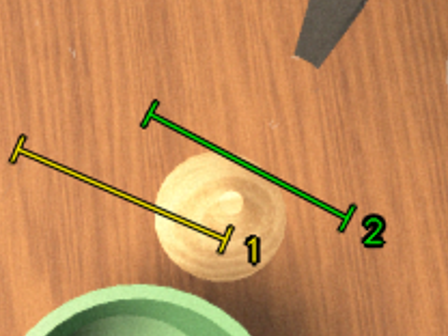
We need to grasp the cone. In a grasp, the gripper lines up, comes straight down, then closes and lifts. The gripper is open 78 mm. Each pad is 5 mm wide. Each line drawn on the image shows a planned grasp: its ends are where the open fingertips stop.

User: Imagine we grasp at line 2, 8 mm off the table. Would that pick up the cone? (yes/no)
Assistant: no
